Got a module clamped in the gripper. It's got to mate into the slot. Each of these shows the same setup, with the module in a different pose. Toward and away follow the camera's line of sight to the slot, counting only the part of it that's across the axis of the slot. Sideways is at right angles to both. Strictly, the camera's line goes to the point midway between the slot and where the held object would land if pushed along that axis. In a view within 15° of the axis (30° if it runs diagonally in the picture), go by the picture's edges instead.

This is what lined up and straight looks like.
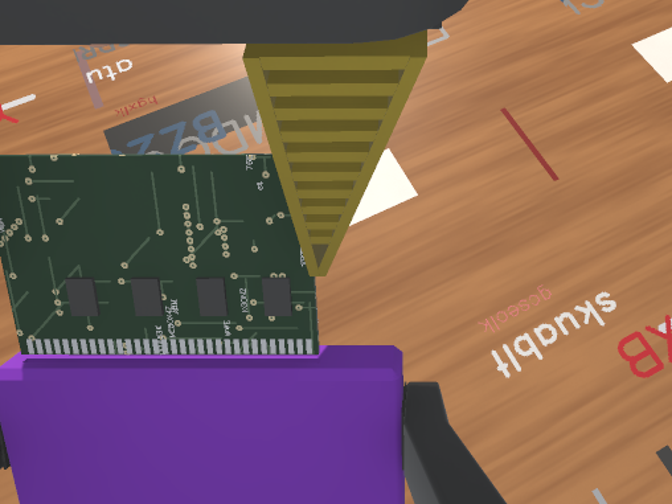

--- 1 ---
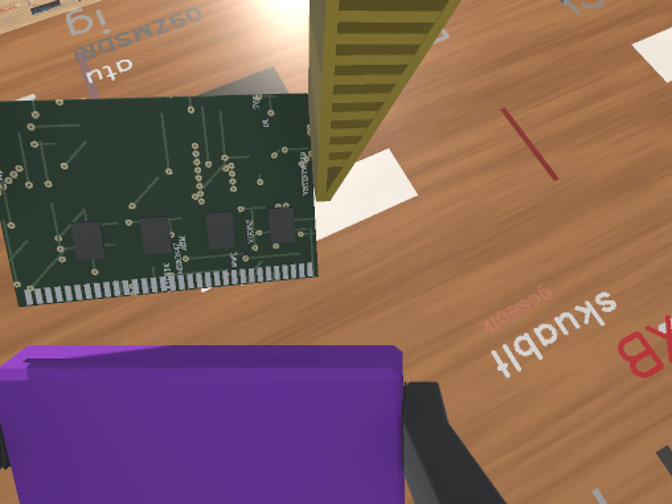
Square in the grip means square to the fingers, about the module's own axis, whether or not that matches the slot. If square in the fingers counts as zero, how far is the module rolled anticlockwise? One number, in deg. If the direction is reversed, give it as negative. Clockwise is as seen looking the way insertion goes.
0
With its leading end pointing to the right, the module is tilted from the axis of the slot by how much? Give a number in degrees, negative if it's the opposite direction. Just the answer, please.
0
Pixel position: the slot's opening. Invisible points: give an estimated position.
(172, 360)
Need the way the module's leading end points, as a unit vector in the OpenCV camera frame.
[0.00, 0.95, 0.30]
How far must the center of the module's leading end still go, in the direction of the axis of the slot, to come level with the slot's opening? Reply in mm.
12.1 mm

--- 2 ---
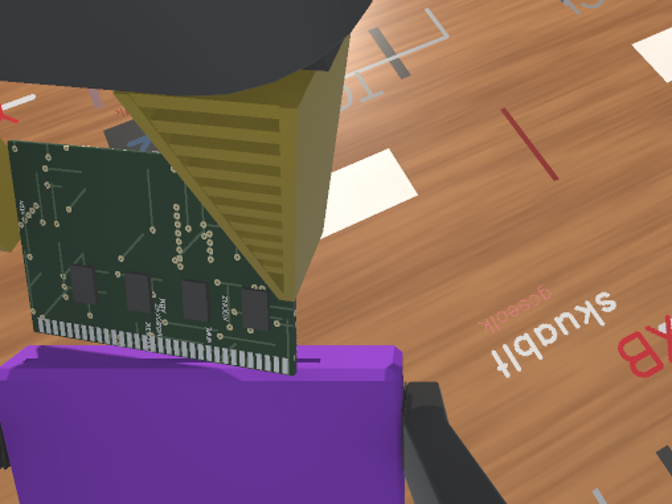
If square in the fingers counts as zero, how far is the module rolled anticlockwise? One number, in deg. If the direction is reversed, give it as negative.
2
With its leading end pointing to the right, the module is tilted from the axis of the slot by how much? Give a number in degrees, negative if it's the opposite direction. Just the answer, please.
-3
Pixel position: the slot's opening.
(172, 360)
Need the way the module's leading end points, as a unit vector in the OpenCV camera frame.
[-0.04, 0.96, 0.27]
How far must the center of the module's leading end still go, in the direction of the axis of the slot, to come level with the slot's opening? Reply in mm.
2.2 mm

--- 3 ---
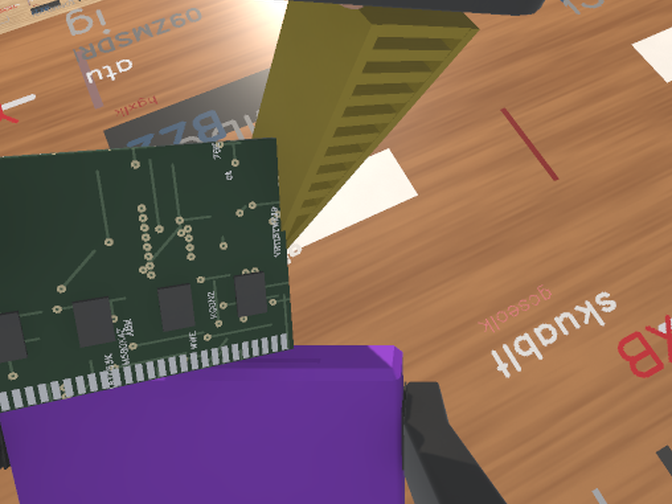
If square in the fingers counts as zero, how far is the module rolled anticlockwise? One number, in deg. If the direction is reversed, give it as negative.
-17
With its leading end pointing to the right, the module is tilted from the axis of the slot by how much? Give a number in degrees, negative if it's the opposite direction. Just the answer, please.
0
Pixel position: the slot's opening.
(172, 360)
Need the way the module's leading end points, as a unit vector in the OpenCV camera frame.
[0.00, 0.95, 0.30]
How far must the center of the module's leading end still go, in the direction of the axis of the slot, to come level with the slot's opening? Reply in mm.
5.9 mm

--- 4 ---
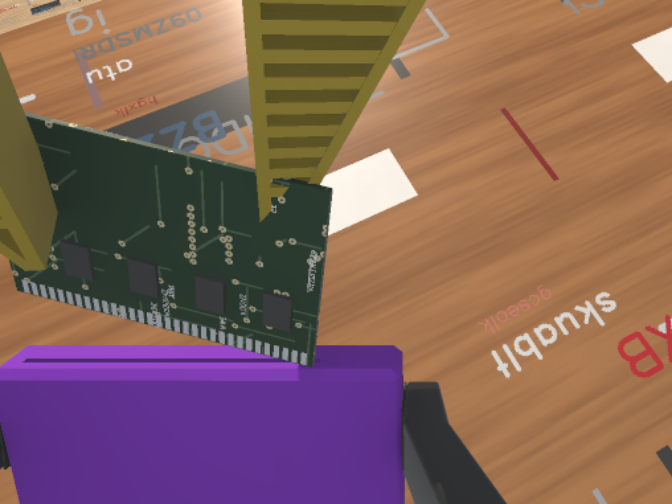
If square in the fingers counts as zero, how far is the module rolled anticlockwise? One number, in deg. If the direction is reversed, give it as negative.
-23
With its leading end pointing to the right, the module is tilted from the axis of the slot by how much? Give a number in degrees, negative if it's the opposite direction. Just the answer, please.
-2
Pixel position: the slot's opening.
(172, 360)
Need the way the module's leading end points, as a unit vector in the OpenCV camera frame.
[-0.17, 0.79, 0.59]
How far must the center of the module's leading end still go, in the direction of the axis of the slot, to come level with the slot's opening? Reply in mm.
9.6 mm

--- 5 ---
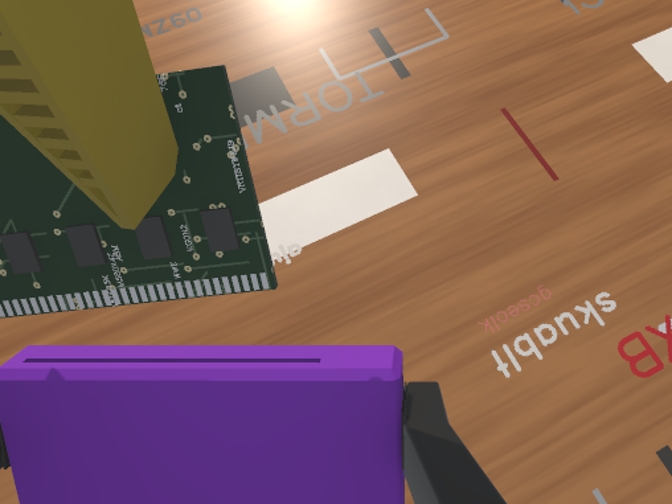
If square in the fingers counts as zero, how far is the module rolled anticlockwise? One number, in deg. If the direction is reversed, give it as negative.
21
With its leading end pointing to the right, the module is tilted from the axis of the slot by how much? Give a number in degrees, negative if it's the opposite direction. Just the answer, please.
8
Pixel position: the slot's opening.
(172, 360)
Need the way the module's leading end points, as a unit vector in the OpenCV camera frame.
[0.14, 0.93, 0.35]
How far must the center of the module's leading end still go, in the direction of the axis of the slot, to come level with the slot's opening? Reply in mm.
15.7 mm

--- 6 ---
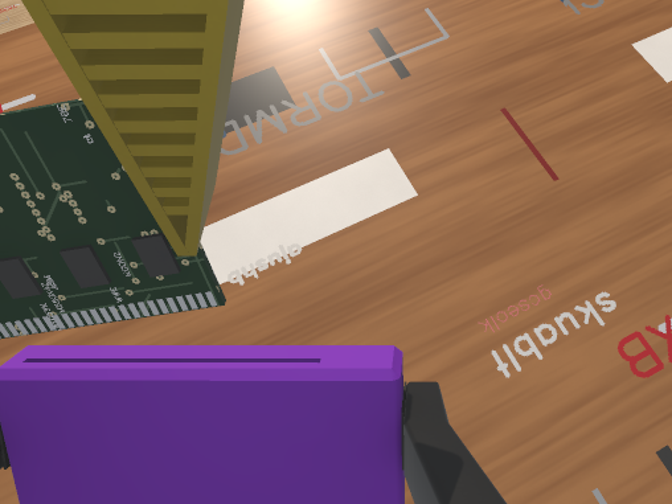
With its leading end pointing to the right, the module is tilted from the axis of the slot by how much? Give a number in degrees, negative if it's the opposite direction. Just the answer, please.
16
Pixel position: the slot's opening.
(172, 360)
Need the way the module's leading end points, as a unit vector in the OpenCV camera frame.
[0.17, 0.82, 0.55]
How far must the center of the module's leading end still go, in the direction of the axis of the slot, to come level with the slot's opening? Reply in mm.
13.0 mm

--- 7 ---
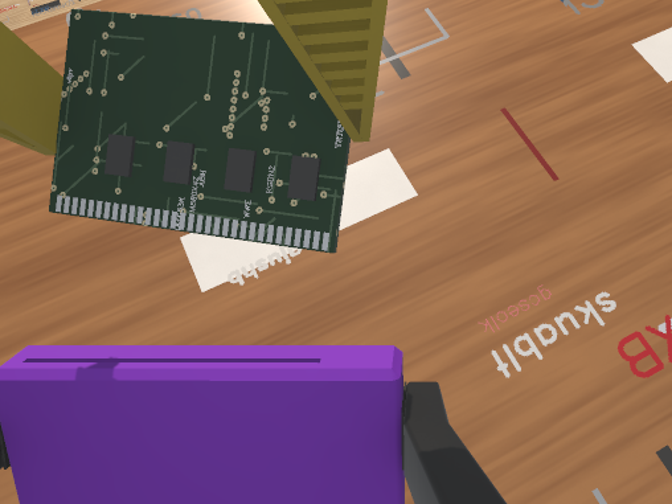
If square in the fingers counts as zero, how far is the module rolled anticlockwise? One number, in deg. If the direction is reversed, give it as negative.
2
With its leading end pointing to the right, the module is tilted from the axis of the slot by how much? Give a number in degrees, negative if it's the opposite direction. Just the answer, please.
-13
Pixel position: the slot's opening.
(172, 360)
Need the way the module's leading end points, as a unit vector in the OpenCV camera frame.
[-0.13, 0.99, 0.03]
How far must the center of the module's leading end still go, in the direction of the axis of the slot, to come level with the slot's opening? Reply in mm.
29.8 mm
